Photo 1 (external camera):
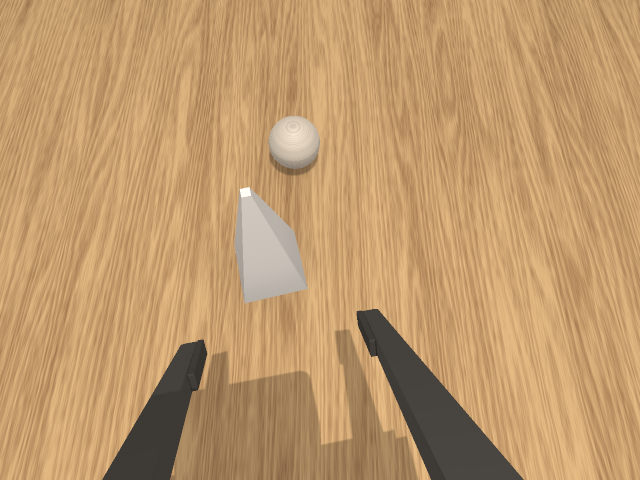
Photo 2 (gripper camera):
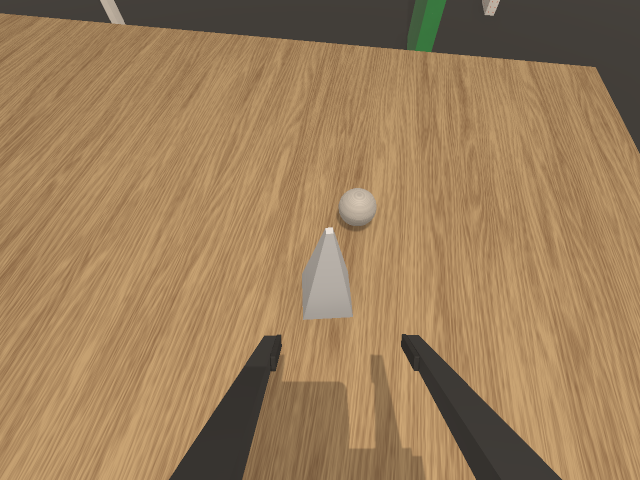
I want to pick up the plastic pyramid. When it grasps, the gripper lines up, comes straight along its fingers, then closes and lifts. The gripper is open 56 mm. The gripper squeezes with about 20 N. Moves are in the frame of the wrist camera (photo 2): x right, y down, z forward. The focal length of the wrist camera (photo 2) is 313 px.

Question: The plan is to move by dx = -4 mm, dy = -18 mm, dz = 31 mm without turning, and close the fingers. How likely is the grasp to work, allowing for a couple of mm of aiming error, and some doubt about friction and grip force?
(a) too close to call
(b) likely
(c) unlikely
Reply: c
